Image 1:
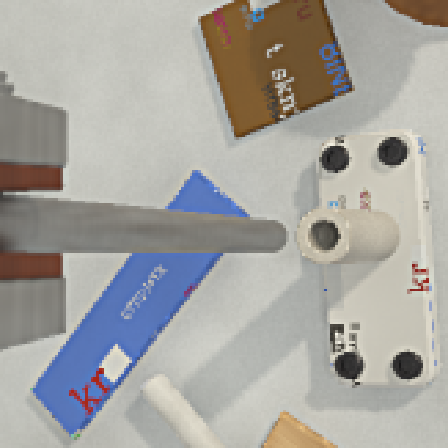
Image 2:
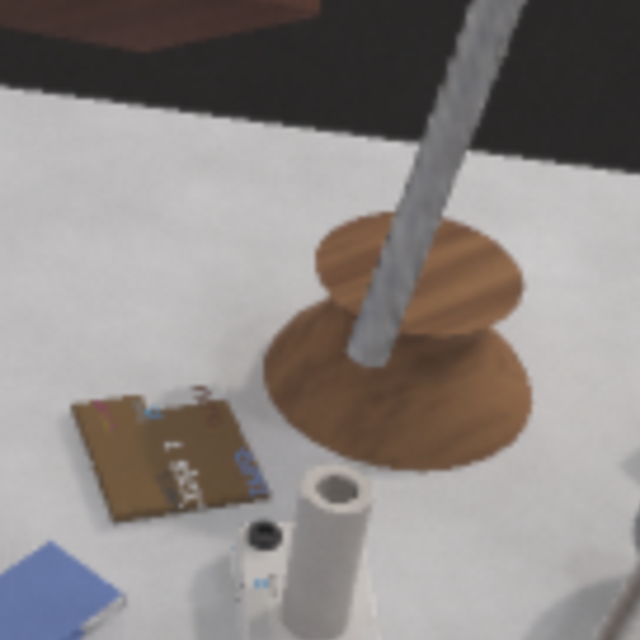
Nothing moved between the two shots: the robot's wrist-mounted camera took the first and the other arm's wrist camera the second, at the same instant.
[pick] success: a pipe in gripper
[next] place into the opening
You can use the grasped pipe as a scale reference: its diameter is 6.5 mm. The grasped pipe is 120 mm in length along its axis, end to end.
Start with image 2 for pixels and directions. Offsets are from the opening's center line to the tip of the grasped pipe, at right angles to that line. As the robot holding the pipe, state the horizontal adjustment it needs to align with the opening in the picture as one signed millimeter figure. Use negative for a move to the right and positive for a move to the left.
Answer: +1 mm
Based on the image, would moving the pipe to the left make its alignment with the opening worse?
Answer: No
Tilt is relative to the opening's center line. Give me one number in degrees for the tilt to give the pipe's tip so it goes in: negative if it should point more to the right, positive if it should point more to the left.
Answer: -8.3°
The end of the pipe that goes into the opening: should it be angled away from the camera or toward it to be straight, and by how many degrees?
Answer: Away from the camera, 2.0°
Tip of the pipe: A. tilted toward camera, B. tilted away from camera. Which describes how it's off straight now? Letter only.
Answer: A
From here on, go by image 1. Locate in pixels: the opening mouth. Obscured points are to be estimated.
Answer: (322, 235)
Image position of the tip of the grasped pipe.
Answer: (270, 236)
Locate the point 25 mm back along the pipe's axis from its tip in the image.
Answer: (231, 234)
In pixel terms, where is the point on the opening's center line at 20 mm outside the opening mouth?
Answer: (285, 235)
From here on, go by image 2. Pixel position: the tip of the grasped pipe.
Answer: (367, 353)
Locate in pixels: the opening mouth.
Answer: (337, 488)
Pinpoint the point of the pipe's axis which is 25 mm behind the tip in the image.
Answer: (415, 222)
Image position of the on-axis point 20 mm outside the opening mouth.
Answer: (353, 396)
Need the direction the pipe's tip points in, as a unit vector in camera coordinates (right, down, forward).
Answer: [-0.20, 0.74, 0.64]
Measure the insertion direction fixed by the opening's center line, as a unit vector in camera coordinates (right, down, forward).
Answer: [-0.06, 0.75, 0.66]
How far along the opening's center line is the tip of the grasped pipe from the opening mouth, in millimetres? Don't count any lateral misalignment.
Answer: 29 mm
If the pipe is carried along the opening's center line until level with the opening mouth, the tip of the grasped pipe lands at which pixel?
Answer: (342, 489)
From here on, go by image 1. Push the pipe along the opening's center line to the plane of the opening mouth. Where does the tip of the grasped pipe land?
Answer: (326, 236)
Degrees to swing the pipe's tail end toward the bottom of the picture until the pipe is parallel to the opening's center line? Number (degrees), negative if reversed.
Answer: 0.7
